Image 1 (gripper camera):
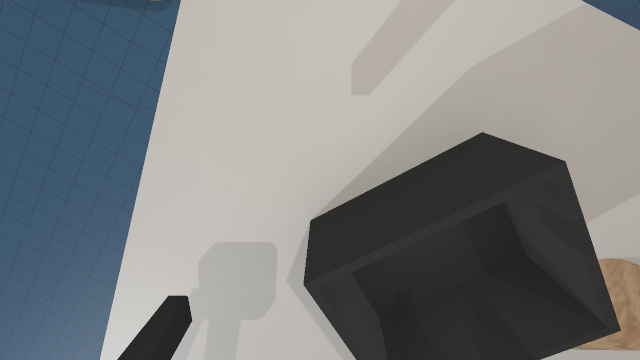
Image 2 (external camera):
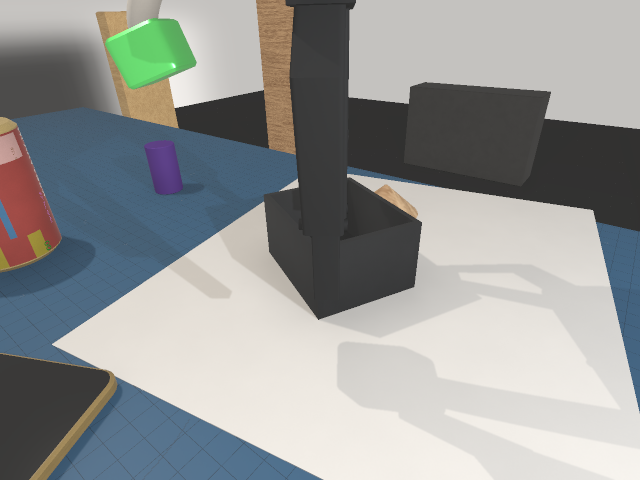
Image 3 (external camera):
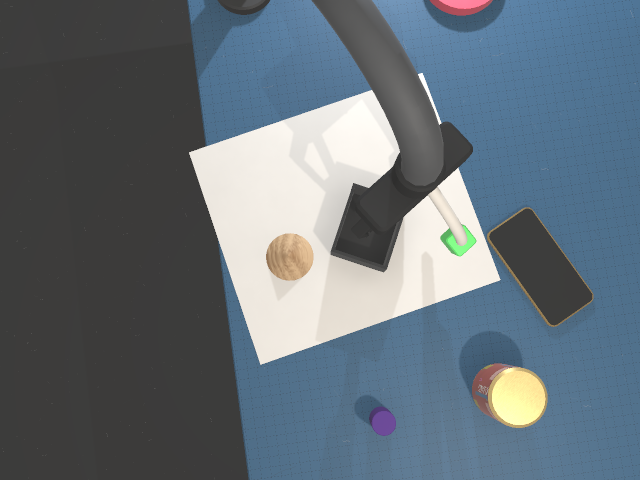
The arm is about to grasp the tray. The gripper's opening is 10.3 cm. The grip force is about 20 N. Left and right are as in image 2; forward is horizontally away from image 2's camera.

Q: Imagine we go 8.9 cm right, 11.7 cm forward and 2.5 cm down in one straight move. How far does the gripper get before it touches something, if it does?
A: About 3.3 cm
